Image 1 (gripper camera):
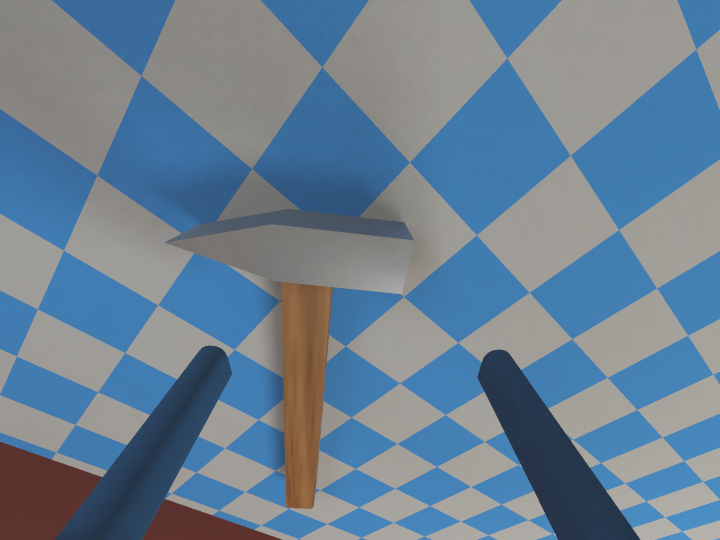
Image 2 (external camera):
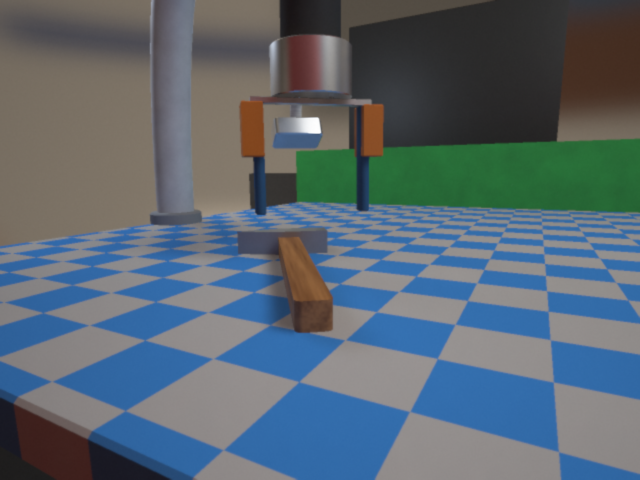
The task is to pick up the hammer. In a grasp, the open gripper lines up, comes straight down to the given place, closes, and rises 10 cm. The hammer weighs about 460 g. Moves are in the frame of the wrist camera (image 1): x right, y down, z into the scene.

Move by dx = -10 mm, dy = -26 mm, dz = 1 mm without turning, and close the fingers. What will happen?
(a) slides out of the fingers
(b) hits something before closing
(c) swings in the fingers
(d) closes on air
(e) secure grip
d

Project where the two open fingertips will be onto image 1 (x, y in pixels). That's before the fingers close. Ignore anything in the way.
(208, 294) and (453, 298)

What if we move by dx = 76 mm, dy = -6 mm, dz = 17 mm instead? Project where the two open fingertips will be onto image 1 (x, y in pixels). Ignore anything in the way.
(413, 334) and (624, 337)

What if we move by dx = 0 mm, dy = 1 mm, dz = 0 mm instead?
(230, 365) and (478, 368)

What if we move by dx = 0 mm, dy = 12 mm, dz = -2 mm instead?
(227, 394) and (481, 397)

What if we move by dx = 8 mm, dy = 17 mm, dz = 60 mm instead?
(290, 354) and (447, 356)

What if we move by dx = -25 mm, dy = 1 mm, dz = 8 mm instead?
(182, 358) and (413, 361)

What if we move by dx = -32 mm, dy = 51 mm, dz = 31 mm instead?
(199, 439) and (390, 441)
